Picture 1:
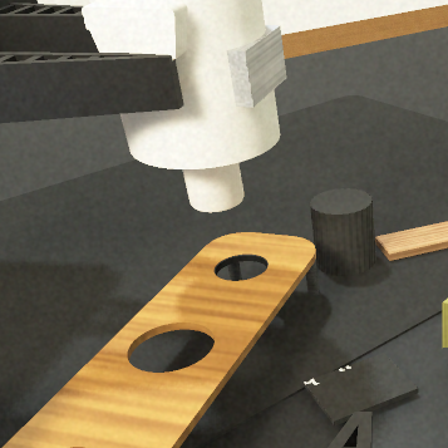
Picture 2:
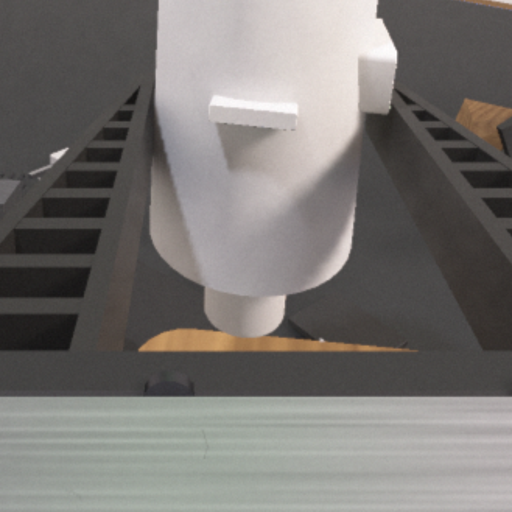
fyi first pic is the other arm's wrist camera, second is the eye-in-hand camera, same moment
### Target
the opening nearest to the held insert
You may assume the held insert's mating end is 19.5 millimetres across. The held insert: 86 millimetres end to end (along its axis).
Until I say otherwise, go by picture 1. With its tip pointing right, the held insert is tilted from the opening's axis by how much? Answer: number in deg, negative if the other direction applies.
1
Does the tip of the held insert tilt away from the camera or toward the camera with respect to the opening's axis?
away
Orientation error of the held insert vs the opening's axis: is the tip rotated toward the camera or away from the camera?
away
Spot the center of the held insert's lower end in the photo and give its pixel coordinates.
(217, 200)
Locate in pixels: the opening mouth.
(241, 267)
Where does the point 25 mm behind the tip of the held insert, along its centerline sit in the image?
(204, 134)
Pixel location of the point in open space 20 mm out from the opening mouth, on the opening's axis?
(233, 219)
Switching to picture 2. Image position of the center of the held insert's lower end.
(243, 310)
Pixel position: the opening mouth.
(231, 400)
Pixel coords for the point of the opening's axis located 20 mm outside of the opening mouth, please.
(232, 332)
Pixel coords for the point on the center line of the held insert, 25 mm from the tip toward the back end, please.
(250, 217)
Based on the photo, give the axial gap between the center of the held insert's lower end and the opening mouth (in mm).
29.0
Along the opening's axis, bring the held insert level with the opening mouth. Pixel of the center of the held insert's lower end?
(242, 411)
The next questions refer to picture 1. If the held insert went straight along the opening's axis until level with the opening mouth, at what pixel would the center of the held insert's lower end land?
(230, 270)
